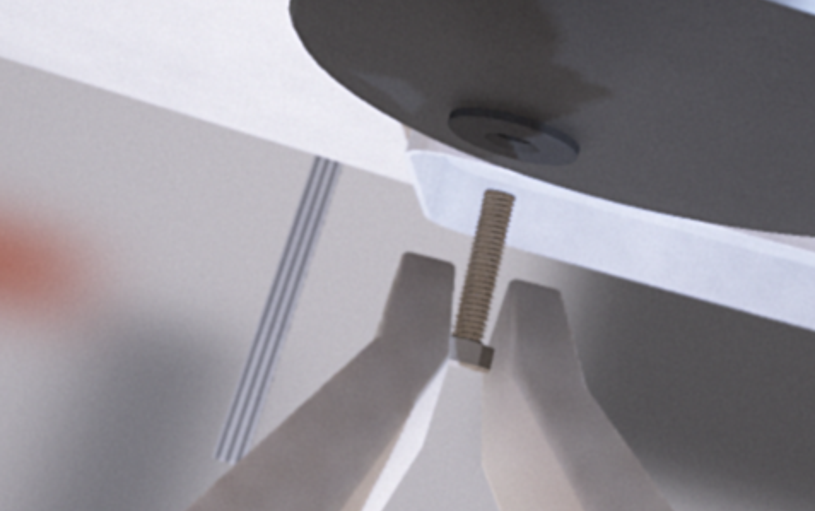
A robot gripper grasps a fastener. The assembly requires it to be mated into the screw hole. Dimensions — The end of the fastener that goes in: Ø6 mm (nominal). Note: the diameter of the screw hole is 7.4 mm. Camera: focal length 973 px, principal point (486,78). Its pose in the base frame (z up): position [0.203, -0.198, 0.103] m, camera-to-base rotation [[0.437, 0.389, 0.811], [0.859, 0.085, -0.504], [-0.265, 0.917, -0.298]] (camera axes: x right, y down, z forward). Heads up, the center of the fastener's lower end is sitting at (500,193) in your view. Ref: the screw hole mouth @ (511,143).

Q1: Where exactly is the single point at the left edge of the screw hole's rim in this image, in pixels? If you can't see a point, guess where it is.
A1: (491,137)

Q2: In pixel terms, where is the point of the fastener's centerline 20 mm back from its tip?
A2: (474,307)

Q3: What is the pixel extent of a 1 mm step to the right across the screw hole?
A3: 5.6

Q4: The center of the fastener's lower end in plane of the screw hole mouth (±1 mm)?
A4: No

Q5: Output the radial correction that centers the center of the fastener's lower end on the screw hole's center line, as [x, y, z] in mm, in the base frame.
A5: [-1.6, 0.4, 0.0]

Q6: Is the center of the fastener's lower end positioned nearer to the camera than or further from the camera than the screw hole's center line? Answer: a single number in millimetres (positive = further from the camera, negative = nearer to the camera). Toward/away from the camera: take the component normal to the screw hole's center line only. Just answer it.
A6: 1.6

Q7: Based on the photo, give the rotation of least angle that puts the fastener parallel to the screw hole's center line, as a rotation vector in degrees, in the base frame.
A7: [3, 0, 0]

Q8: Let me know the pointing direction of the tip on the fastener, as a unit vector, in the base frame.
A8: [-0.01, -0.05, -1.00]

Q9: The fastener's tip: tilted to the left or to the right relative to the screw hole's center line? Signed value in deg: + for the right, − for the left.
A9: -2

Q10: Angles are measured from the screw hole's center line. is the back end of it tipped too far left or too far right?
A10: right

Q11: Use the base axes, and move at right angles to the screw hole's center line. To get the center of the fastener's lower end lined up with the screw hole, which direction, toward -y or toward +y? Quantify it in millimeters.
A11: 0.4 mm +y
